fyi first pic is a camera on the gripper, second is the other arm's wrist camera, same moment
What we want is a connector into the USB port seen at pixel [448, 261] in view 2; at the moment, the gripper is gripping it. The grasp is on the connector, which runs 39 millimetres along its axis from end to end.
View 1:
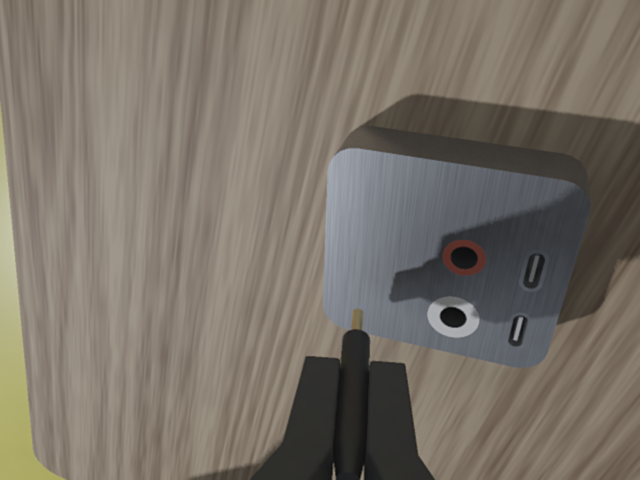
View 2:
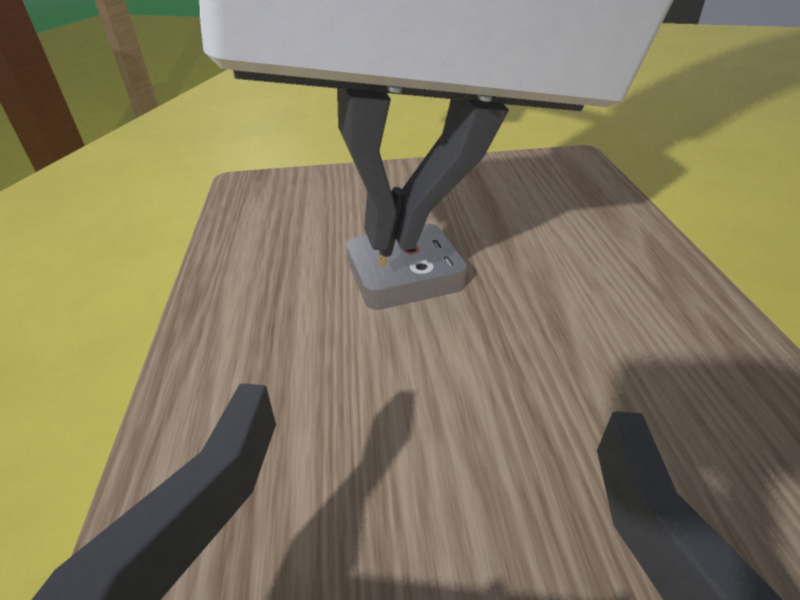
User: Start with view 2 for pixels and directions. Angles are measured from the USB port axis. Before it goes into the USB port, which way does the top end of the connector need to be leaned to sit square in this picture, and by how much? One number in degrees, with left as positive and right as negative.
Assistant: 13.8°

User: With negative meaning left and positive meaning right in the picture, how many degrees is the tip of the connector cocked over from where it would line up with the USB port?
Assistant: -13.8°

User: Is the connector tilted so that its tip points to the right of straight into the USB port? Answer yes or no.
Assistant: no

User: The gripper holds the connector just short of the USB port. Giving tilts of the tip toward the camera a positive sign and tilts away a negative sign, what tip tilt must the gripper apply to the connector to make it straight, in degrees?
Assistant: +2.4°

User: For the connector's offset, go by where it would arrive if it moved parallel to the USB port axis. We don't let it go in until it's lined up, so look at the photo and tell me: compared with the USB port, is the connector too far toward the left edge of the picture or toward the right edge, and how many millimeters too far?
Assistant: Toward the left edge, 32.5 mm

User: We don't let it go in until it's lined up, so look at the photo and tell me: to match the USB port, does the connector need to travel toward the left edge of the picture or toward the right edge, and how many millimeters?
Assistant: Toward the right edge, 32.5 mm

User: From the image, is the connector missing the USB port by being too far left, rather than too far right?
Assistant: Yes

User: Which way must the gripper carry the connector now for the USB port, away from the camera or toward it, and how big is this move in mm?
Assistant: Away from the camera, 11.2 mm.

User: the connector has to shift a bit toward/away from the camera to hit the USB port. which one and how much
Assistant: away, 11.2 mm

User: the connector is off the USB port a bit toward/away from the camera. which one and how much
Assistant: toward, 11.2 mm
